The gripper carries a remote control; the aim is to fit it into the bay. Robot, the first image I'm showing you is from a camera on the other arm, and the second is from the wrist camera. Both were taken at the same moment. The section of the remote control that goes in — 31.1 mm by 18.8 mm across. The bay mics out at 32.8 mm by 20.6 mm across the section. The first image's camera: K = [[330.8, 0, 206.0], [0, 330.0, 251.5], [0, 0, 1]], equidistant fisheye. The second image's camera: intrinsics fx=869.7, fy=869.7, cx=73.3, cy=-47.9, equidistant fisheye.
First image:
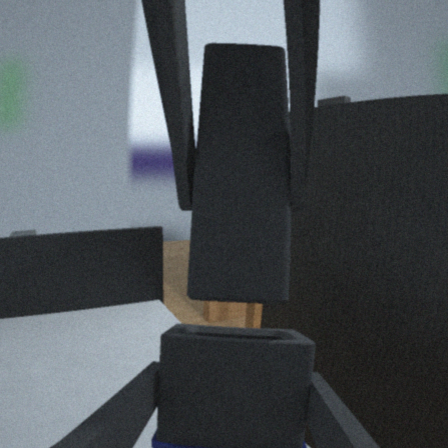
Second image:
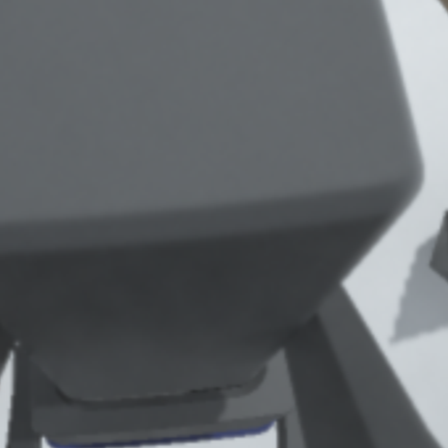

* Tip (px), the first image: [236, 301]
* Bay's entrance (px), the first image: [237, 332]
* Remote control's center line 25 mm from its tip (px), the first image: [240, 225]
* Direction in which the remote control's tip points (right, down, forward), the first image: [-0.06, 0.99, -0.11]
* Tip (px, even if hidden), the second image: [154, 338]
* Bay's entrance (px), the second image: [158, 336]
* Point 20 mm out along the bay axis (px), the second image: [160, 315]
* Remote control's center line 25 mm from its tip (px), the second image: [156, 309]
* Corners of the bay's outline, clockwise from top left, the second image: [60, 288], [244, 271], [258, 383], [66, 401]
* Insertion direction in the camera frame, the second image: [0.07, 0.57, 0.82]
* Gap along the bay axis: 10 mm
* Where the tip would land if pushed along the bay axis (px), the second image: [153, 347]
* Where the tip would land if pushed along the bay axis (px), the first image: [234, 333]

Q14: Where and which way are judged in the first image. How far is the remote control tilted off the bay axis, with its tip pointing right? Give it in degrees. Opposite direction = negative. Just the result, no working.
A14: 0

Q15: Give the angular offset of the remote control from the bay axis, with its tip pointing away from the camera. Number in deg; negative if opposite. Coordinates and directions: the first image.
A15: 0

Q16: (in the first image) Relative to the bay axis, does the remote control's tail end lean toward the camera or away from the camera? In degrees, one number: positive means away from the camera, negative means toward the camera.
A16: 0

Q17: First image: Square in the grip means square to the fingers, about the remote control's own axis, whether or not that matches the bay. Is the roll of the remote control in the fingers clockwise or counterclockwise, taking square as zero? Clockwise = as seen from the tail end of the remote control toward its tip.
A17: Counterclockwise

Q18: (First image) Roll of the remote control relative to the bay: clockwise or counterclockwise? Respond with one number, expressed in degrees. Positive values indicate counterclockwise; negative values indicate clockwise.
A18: 0

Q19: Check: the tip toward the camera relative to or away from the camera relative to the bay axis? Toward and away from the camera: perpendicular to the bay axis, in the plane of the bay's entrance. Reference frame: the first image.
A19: Toward

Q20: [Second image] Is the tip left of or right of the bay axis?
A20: Left

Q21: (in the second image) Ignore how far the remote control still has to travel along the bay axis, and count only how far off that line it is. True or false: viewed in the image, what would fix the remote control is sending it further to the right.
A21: True

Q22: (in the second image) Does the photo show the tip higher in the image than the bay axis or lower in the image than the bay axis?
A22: Lower

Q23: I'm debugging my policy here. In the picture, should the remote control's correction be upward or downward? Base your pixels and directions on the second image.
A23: Upward
